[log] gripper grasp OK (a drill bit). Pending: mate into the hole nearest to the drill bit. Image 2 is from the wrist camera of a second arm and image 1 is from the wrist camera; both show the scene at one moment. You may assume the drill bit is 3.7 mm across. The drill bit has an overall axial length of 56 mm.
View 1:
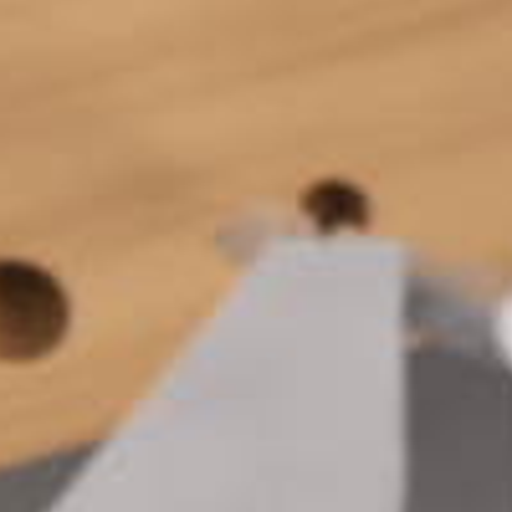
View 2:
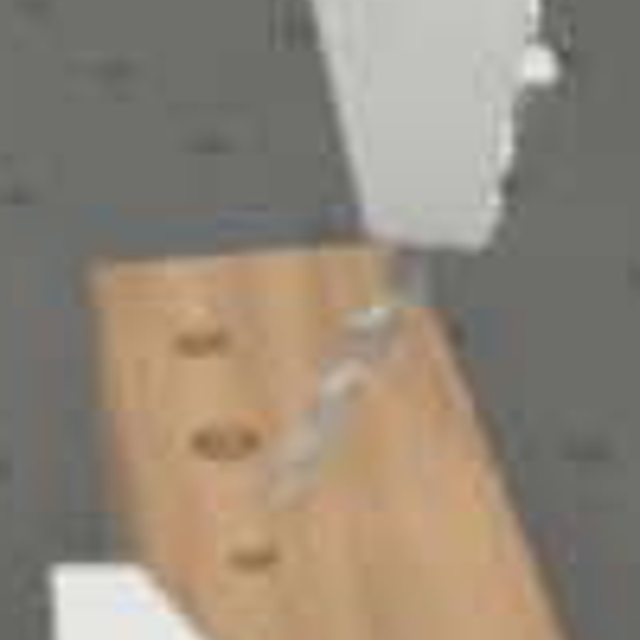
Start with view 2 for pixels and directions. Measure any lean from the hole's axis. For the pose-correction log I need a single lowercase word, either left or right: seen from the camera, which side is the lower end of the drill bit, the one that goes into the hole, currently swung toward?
left
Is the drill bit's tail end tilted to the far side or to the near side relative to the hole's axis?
Near side
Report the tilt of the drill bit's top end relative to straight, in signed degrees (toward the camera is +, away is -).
+21°
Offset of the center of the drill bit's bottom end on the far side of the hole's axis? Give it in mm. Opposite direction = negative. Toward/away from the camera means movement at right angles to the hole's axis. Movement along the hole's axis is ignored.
4
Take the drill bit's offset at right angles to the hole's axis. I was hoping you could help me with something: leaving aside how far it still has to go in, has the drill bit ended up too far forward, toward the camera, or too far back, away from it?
back
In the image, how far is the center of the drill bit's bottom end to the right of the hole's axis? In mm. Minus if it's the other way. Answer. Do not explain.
2
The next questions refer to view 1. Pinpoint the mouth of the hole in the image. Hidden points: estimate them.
(332, 214)
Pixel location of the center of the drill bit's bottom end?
(240, 230)
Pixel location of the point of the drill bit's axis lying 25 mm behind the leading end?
(355, 269)
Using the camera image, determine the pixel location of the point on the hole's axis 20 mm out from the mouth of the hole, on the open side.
(321, 411)
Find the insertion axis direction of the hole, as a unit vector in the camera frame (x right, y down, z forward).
[0.00, -0.47, 0.88]
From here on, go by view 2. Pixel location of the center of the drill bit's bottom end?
(275, 489)
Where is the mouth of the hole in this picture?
(251, 556)
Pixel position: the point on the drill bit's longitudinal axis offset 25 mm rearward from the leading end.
(381, 316)
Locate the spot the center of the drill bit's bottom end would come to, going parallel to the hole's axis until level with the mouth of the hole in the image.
(276, 527)
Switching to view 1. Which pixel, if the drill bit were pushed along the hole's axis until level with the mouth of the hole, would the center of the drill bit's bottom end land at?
(244, 193)
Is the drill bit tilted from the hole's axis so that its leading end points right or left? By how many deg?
13° left
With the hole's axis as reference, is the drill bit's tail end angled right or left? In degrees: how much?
13° right
